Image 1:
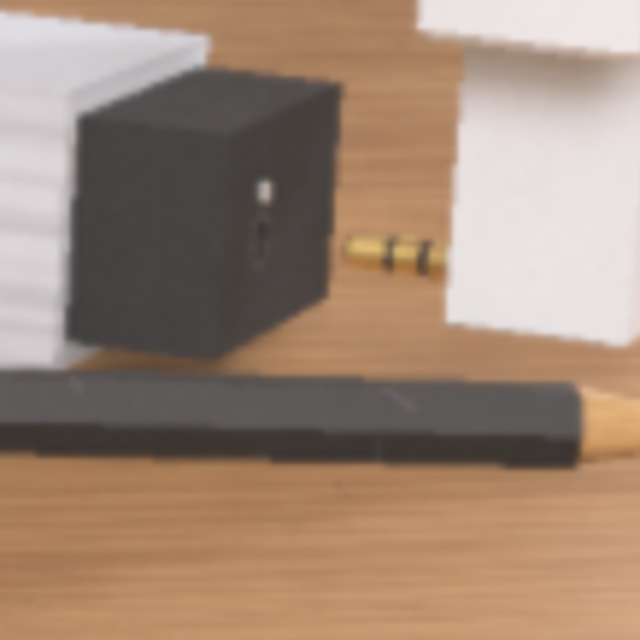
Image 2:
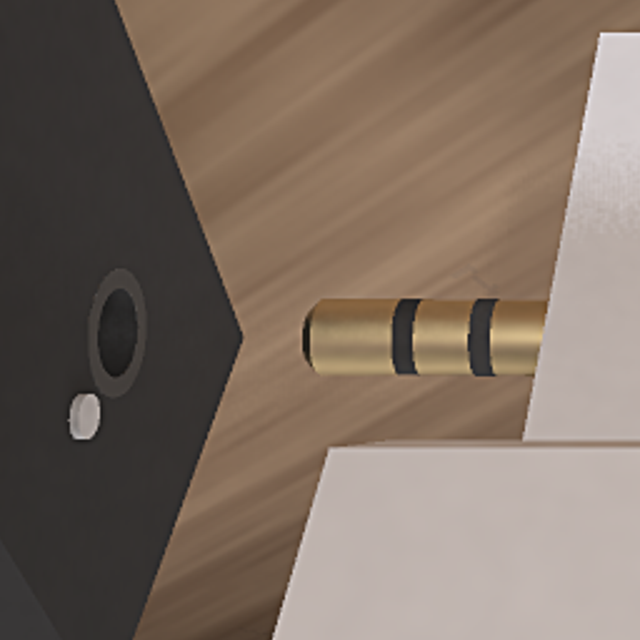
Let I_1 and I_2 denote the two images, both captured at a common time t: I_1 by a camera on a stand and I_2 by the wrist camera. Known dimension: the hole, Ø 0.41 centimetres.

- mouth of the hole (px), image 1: x=260, y=240
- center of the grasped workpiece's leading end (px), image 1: x=347, y=249
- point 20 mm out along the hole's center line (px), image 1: x=453, y=264
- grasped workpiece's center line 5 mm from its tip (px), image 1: x=396, y=255
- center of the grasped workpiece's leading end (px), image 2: x=310, y=336
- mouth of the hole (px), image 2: x=117, y=332
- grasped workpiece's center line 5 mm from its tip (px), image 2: x=418, y=337
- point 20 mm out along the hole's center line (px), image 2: x=547, y=333
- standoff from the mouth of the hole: 9.1 mm
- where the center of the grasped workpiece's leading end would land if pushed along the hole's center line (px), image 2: x=115, y=336
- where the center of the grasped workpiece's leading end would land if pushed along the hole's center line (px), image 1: x=260, y=238
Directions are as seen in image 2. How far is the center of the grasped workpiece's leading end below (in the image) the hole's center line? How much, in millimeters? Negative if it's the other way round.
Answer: 0.2
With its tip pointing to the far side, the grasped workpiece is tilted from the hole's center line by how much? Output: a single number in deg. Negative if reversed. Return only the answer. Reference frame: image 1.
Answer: 0
